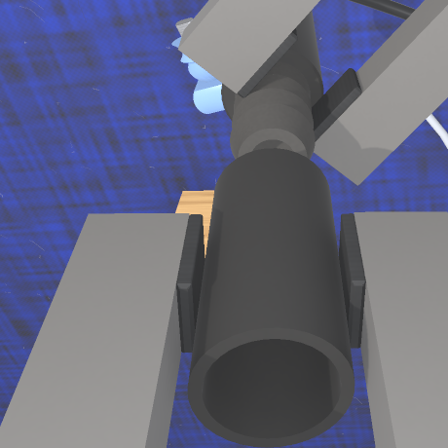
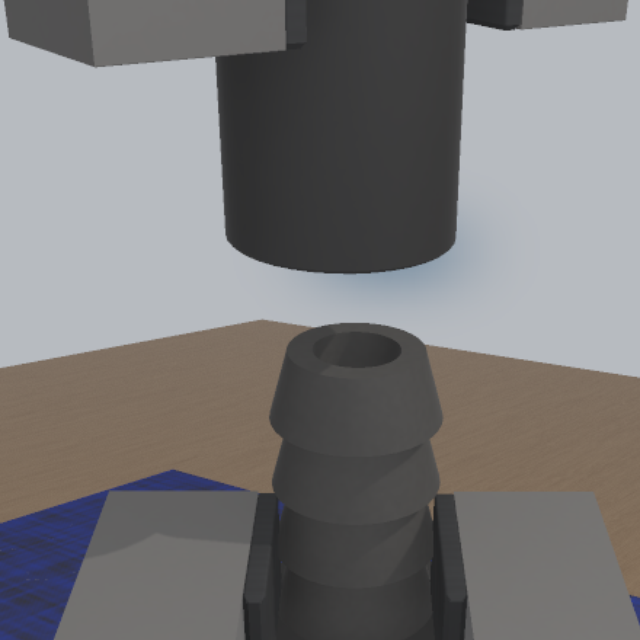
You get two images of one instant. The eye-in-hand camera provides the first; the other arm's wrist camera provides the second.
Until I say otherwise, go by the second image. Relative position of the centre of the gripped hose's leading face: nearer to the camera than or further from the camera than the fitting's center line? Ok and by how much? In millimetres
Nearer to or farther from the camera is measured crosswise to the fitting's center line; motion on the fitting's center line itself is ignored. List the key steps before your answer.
The second image: leading end at (342, 236), fitting at (357, 349)
The first image: leading end at (272, 198), fitting at (272, 159)
Let g be the gap along the axis, d the offset away from the second image's camera, and s the offset to the right in the second image
s ≈ -1.3 mm
In the second image it looks 9.8 mm out along the axis: 0.92 g + 0.4 d = 9.8
In the first image it looks 0.0 mm across the axis (right is positive): -0.63 d - 0.77 s = 0.0
Solving: g = 10.0 mm, d = 1.6 mm
So: Further, 1.6 mm
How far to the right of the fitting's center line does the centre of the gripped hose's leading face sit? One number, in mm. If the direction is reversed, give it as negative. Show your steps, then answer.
Leading end at (342, 236), fitting at (357, 349)
Gap along the axis ≈ 10.0 mm
Pushed straight on, it lands at (342, 342)
Its miss has a component of 14.5 px to the left
Scale that way ≈ 11.04 px/mm
Offset = 14.5 / 11.04 = 1.3 mm
So: -1.3
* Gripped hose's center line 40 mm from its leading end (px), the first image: (272, 372)
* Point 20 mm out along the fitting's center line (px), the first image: (272, 221)
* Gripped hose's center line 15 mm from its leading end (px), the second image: (341, 56)
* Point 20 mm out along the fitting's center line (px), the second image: (357, 124)
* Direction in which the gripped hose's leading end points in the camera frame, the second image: [-0.05, 0.88, 0.47]
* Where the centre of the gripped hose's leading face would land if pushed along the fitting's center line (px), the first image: (272, 168)
